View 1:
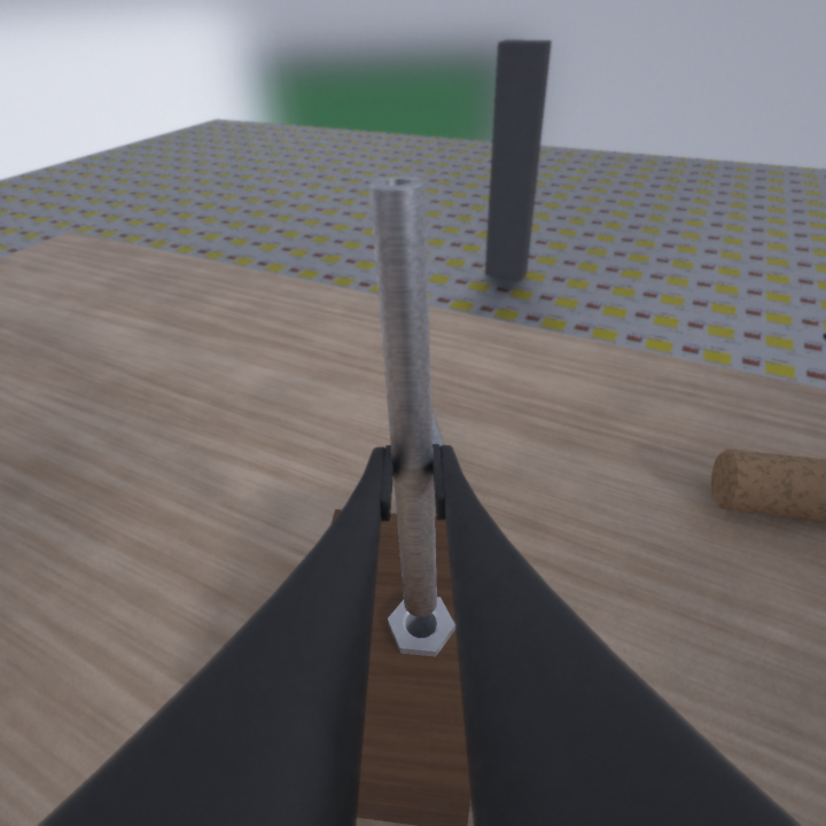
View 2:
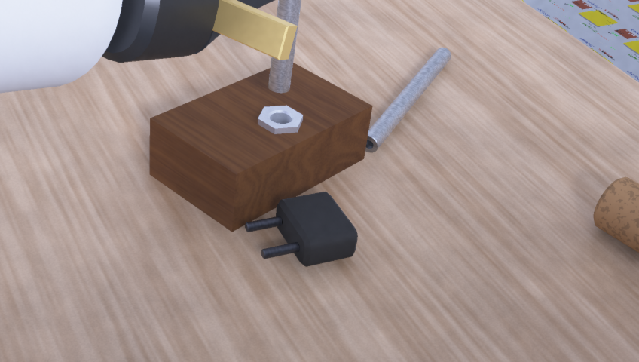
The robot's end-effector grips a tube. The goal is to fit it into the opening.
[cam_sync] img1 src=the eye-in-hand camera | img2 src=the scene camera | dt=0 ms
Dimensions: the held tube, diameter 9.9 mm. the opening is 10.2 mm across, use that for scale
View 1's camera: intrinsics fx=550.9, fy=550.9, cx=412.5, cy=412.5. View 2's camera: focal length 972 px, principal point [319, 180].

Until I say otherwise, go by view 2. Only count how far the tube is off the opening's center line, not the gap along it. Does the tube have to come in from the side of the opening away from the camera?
No

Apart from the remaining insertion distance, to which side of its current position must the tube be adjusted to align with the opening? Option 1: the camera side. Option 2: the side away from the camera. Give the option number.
2

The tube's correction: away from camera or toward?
Away from the camera.

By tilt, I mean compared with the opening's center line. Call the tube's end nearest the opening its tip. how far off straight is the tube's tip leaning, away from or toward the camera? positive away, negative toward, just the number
-4°

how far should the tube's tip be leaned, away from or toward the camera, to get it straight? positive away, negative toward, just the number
+4°

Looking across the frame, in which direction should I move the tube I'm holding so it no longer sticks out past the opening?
To the right.
